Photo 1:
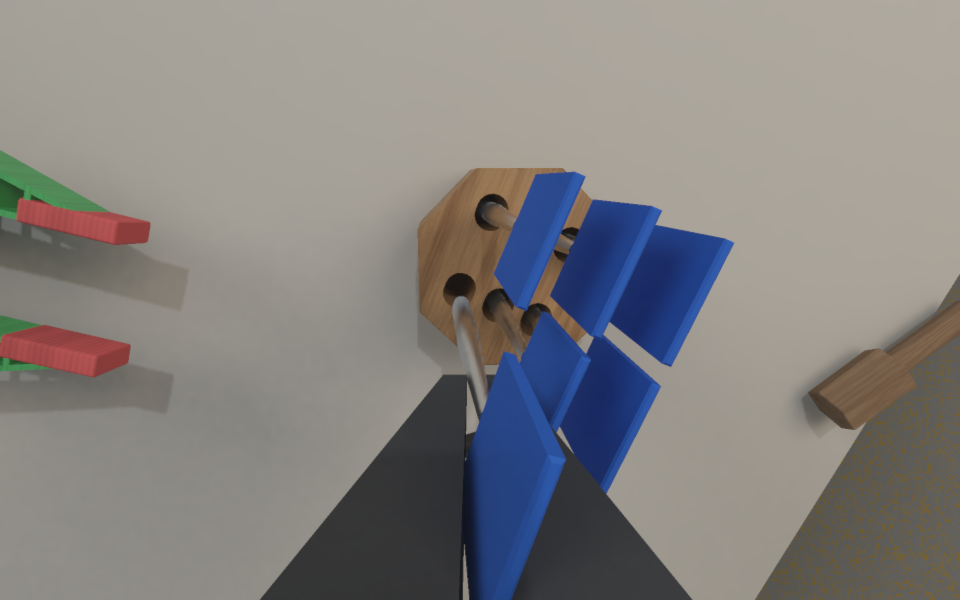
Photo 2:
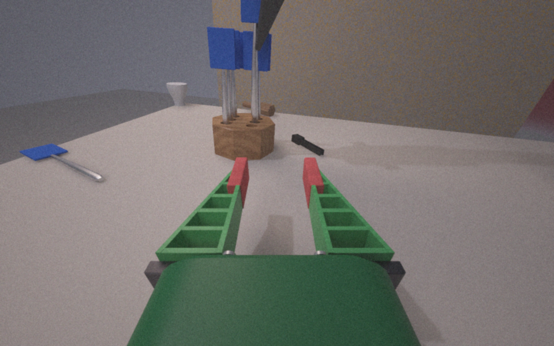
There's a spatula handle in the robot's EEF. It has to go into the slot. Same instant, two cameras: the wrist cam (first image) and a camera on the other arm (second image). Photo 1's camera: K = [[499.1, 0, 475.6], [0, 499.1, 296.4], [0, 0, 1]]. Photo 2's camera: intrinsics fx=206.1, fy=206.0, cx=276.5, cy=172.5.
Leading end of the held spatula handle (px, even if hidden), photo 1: x=459, y=303
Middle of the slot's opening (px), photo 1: x=459, y=290
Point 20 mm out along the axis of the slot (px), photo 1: x=462, y=301
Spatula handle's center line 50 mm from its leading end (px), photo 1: x=468, y=343
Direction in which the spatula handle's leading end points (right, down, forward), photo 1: [-0.09, -0.22, 0.97]
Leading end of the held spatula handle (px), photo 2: x=254, y=117
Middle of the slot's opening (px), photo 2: x=251, y=125
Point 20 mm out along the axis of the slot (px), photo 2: x=251, y=110
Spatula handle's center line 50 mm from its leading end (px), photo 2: x=254, y=74
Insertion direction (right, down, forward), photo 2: [-0.07, 0.87, 0.50]
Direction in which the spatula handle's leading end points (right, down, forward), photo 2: [-0.07, 0.87, 0.50]
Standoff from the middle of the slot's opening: 11 mm
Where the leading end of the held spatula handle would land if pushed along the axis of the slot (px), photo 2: x=254, y=125
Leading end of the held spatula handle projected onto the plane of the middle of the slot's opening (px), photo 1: x=458, y=297

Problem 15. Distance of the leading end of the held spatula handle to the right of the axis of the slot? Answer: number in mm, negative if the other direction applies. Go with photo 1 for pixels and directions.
0

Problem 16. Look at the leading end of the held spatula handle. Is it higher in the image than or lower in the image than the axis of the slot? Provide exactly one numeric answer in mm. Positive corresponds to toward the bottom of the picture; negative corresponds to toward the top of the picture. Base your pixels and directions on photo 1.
+3

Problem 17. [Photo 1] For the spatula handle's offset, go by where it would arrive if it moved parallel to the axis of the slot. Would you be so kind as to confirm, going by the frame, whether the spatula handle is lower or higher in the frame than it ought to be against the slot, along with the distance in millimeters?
Lower, 3 mm

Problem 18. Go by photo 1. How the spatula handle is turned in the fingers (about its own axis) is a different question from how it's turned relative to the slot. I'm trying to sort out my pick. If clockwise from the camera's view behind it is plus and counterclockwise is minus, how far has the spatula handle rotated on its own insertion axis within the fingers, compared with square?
17.9°

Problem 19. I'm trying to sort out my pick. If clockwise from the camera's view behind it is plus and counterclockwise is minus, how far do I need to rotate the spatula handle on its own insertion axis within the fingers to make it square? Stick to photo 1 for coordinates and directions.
-17.9°

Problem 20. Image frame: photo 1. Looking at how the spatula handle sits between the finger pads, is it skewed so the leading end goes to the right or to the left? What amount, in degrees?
Left, 4.9°

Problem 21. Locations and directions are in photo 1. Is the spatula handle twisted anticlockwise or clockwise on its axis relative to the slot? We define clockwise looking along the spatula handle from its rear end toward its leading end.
Anticlockwise

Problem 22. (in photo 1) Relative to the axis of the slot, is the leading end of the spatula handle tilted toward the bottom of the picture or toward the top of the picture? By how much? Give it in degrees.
0.0°

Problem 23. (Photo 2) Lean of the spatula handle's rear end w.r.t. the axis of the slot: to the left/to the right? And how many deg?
0.0°
